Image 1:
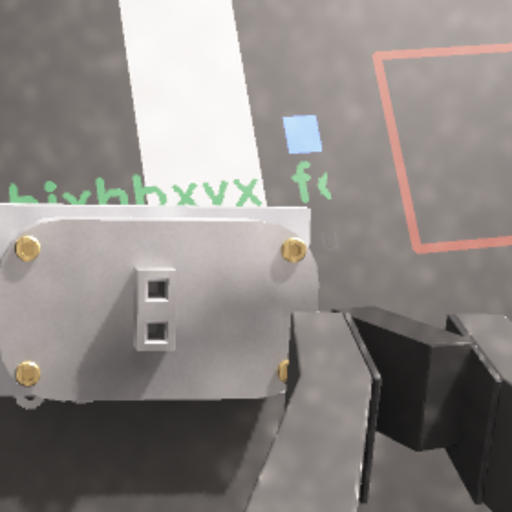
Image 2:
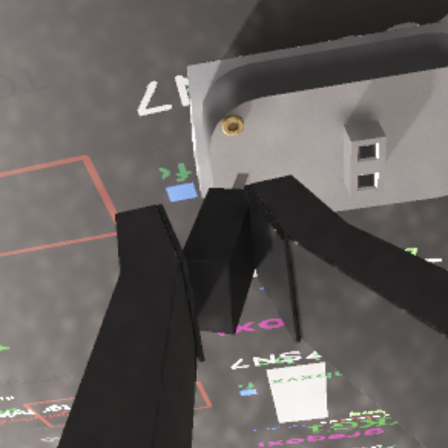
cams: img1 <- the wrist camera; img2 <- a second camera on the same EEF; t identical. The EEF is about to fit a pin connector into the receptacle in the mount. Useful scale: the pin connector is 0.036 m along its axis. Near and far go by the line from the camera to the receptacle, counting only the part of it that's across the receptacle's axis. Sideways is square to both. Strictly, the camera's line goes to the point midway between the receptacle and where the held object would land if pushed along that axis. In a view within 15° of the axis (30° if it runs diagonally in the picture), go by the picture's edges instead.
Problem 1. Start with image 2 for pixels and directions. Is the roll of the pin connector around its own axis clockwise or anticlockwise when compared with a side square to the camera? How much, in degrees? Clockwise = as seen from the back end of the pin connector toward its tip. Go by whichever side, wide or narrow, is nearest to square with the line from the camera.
anticlockwise, 20 degrees
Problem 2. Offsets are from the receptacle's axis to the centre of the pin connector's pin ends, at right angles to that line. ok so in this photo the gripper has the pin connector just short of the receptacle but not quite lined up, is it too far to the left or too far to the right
too far to the left
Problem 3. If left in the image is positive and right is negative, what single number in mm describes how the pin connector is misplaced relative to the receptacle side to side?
+25.7 mm
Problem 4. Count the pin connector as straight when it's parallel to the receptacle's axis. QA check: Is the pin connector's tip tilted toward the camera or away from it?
The tip is tilted 11° away from the camera.
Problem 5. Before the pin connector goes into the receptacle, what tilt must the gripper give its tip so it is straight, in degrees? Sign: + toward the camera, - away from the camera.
+11°
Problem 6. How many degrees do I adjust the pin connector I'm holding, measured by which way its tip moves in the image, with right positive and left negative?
-17°
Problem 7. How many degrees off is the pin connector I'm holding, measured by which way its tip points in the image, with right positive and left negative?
17°
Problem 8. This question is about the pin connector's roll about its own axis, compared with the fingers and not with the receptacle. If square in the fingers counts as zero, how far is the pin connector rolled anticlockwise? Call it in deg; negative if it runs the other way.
-2
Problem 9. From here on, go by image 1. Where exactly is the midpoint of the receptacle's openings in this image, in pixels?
[156, 311]
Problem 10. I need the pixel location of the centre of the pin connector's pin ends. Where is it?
[310, 339]
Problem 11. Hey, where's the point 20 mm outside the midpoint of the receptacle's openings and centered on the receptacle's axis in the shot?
[172, 326]
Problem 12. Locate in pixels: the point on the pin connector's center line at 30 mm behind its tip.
[421, 385]
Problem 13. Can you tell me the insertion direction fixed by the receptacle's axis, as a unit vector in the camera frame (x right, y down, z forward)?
[-0.12, -0.15, 0.98]
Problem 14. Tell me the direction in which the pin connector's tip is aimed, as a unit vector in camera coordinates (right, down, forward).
[-0.44, -0.24, 0.87]
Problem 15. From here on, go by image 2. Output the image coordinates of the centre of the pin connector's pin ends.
[245, 193]
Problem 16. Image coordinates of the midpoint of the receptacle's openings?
[367, 167]
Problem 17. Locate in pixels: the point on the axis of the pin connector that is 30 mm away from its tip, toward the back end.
[214, 278]
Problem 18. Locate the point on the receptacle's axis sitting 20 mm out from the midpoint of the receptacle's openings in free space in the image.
[394, 225]
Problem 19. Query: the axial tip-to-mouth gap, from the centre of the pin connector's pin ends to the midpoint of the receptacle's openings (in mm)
8.3 mm
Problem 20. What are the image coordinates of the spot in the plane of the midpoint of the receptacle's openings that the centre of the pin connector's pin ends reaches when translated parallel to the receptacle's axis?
[239, 171]
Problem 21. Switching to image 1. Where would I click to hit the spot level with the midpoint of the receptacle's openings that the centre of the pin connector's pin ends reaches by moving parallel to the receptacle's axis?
[298, 332]
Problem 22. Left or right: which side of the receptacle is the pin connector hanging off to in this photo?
right
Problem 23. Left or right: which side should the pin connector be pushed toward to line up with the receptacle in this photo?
left
